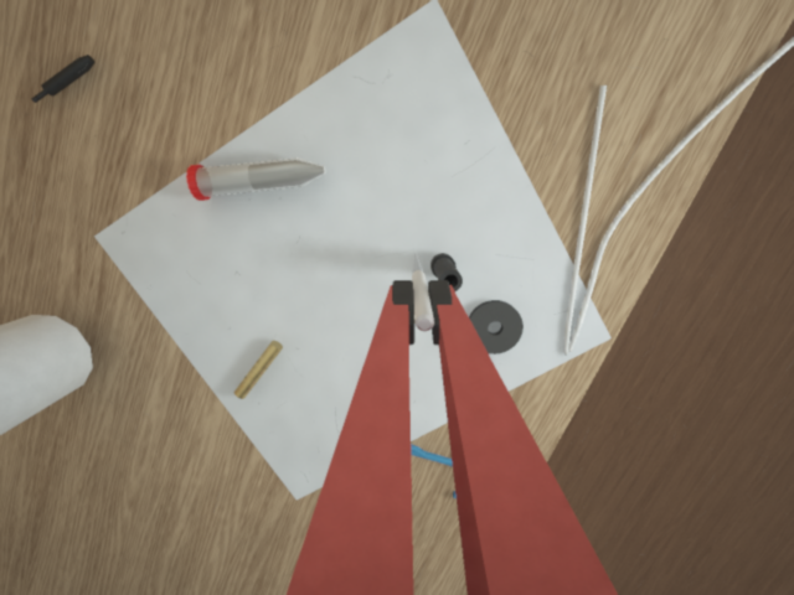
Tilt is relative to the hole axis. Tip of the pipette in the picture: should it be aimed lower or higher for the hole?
lower
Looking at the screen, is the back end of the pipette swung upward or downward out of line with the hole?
downward
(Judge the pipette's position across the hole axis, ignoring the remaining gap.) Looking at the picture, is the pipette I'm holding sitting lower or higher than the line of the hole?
higher
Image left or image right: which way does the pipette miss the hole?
Image left
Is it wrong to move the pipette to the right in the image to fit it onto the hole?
No
